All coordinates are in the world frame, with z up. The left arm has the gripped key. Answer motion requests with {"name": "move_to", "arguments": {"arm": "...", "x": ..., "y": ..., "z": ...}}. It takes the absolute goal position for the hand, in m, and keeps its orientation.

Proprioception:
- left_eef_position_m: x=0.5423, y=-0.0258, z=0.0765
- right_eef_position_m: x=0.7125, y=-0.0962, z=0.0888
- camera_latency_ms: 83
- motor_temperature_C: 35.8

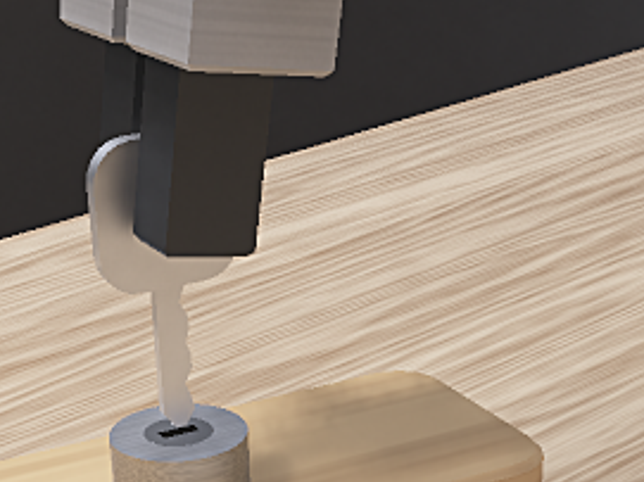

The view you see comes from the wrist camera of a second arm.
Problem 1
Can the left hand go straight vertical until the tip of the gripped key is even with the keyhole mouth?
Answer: {"name": "move_to", "arguments": {"arm": "left", "x": 0.5423, "y": -0.0258, "z": 0.0753}}

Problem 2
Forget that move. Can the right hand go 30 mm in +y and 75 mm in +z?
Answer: {"name": "move_to", "arguments": {"arm": "right", "x": 0.7125, "y": -0.0662, "z": 0.1638}}
